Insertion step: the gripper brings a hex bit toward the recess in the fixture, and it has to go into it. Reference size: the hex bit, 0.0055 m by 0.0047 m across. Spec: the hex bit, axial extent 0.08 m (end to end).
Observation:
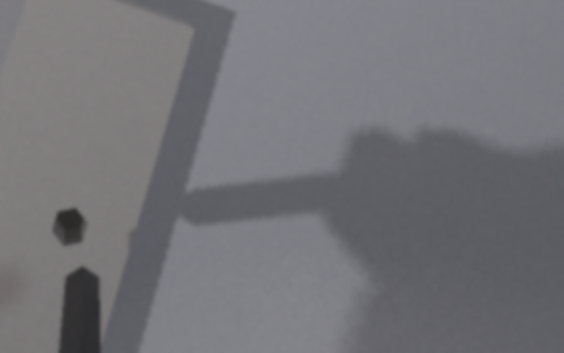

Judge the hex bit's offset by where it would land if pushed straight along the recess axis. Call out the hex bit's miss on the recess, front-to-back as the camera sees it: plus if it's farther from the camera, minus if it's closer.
+2.9 mm
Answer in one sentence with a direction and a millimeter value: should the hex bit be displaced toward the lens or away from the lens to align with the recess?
It should be displaced 2.9 mm toward the lens.
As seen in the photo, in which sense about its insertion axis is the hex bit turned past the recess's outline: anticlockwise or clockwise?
anticlockwise
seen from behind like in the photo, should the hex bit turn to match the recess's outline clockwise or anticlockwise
clockwise
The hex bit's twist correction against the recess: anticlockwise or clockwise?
The twist correction is clockwise.
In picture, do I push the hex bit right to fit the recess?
No
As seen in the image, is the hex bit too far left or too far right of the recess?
Too far right
